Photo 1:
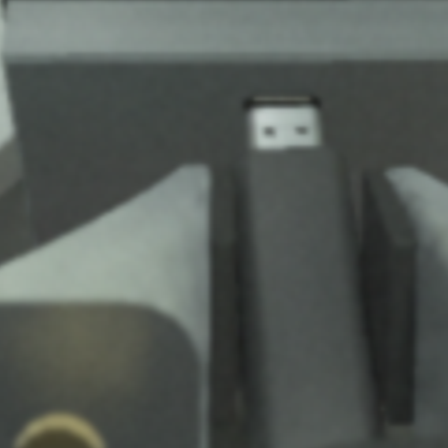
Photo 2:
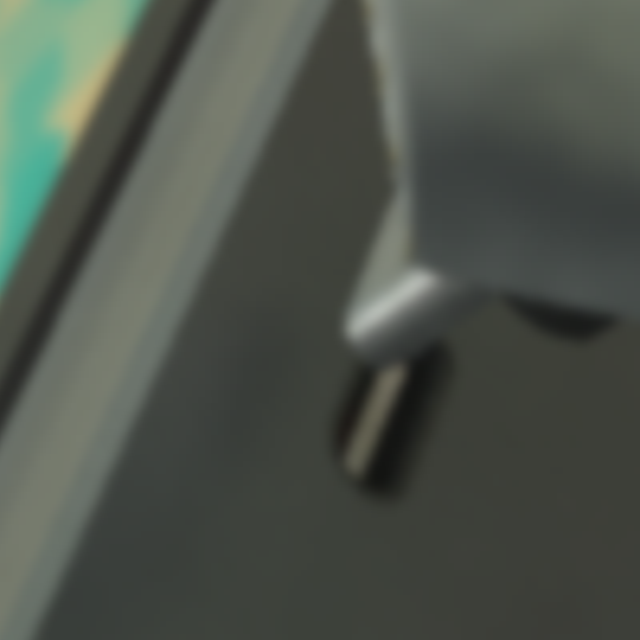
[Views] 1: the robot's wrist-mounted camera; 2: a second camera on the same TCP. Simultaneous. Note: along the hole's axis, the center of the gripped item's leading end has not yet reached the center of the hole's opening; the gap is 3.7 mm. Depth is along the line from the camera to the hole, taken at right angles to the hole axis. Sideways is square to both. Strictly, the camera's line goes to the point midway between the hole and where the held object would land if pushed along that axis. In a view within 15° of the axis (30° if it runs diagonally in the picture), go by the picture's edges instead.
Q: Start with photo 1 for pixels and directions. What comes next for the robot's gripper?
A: Shift the gripped item 3.4 mm to the far side. Then slide it straight in.
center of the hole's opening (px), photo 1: [282, 104]
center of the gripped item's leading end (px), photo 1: [282, 113]
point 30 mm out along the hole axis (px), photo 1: [298, 349]
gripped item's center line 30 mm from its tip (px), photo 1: [308, 369]
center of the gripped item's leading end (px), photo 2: [391, 286]
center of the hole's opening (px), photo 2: [392, 398]
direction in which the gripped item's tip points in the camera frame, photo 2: [-0.63, 0.32, 0.71]
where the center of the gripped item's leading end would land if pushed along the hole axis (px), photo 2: [319, 338]
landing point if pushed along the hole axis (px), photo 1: [280, 86]
